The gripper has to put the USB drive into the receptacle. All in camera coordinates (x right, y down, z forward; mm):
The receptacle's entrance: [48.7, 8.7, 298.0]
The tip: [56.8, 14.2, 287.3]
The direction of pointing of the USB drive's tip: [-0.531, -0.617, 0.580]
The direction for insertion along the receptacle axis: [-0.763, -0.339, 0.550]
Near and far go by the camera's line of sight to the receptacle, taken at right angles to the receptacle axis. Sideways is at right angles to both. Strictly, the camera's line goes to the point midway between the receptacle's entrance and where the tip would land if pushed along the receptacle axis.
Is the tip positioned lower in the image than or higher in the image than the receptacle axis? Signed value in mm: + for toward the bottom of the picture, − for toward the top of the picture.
1.6
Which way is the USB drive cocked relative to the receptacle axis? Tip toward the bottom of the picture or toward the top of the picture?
Up
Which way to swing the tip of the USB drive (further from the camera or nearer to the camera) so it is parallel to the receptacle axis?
Nearer
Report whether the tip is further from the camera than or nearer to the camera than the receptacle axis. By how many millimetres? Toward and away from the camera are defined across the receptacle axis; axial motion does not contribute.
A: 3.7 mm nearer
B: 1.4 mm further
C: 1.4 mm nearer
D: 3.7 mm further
A
